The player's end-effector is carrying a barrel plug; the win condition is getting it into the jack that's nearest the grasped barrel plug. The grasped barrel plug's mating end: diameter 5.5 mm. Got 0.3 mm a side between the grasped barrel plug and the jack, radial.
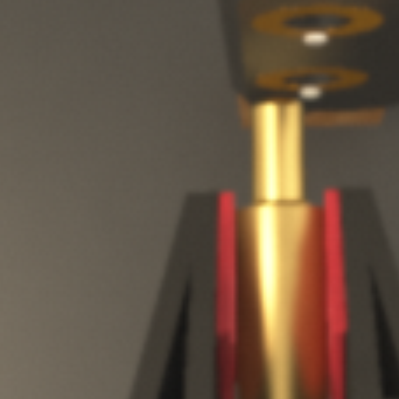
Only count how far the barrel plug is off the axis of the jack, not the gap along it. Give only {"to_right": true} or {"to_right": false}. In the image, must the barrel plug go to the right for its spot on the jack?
{"to_right": true}
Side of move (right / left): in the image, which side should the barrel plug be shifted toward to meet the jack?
Right
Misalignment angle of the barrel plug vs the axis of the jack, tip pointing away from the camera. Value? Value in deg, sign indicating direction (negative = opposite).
0
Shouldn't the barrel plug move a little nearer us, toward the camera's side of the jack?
Yes
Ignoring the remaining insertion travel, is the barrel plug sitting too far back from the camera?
Yes.
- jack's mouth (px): [311, 79]
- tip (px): [277, 100]
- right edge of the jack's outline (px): [341, 78]
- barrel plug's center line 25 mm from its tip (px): [282, 359]
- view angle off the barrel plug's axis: 80 deg
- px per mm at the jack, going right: 9.8
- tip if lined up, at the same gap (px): [312, 91]
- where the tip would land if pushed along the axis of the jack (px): [276, 88]
